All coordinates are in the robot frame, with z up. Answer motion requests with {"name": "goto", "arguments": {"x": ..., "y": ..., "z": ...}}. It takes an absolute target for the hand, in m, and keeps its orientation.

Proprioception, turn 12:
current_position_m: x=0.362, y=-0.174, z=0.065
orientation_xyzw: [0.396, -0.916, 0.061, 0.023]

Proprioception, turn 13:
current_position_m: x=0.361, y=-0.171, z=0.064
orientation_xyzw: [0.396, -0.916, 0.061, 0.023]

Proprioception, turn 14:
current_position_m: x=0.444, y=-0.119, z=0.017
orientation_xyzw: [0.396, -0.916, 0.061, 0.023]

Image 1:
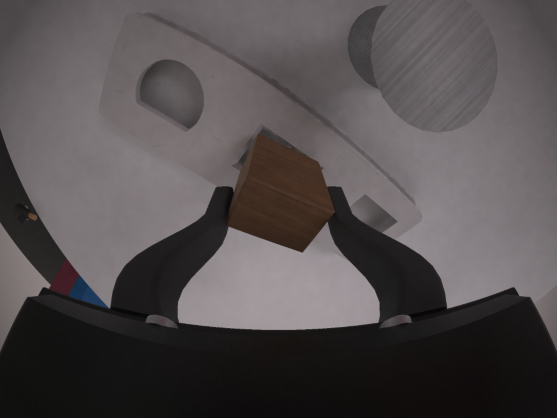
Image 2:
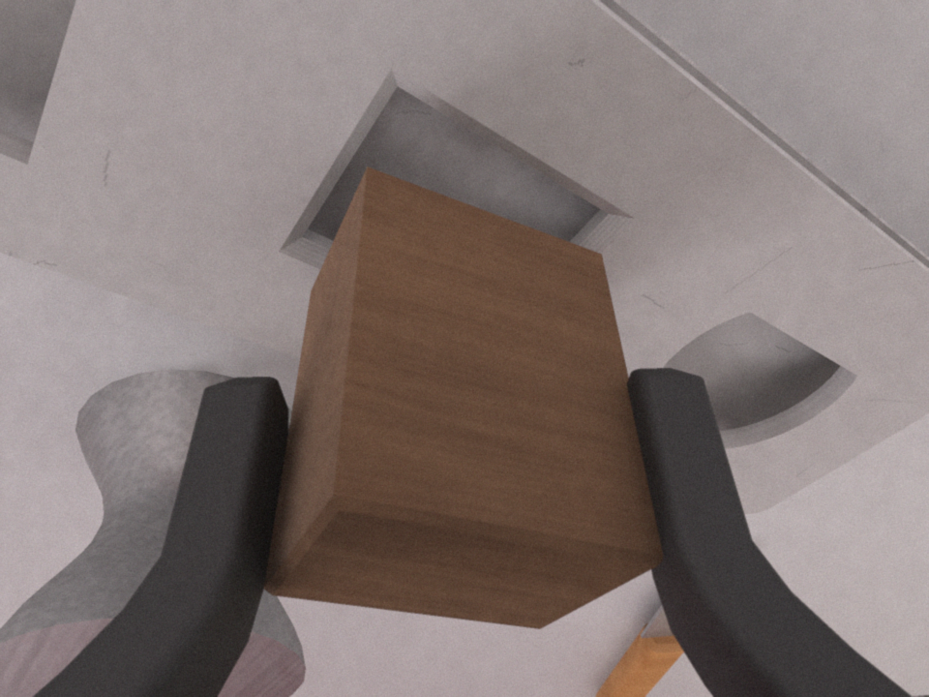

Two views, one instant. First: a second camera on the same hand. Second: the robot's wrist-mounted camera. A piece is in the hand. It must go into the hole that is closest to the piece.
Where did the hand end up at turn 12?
x=0.362, y=-0.174, z=0.065
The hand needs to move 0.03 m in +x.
{"name": "goto", "arguments": {"x": 0.474, "y": -0.119, "z": 0.017}}
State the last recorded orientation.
[0.396, -0.916, 0.061, 0.023]
